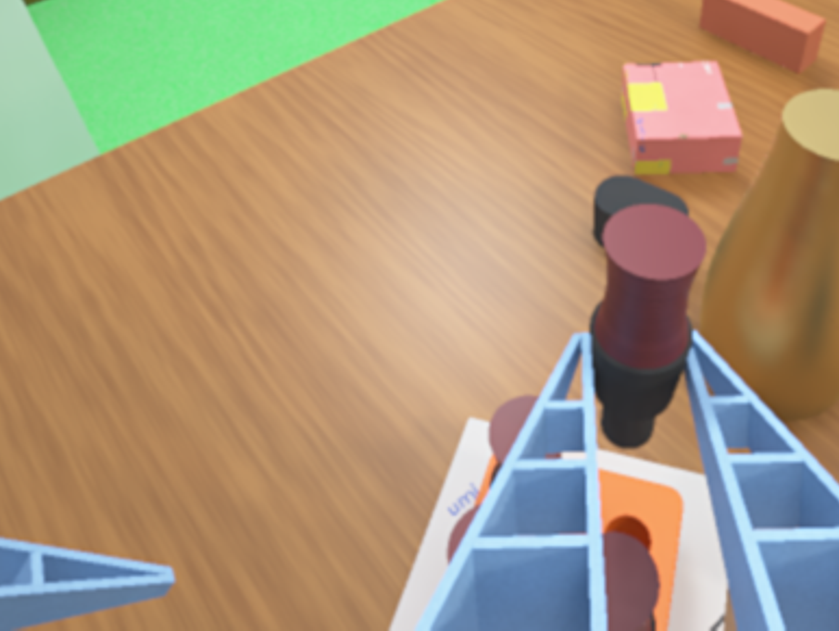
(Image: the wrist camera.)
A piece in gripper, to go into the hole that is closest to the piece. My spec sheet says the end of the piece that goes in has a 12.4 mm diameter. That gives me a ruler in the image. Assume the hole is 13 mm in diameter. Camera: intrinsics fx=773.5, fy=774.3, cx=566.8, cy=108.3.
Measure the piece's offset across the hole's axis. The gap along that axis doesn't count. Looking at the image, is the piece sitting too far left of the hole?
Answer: Yes
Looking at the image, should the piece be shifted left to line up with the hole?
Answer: No
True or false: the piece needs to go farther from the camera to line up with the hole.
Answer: False
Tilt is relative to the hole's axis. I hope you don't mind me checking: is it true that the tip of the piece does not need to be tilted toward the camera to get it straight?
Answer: Yes
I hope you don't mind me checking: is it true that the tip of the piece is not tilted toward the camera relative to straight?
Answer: No
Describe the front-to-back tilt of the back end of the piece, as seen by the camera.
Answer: Leaning away from the camera
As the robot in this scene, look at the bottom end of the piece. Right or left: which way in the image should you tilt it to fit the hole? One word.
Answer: right
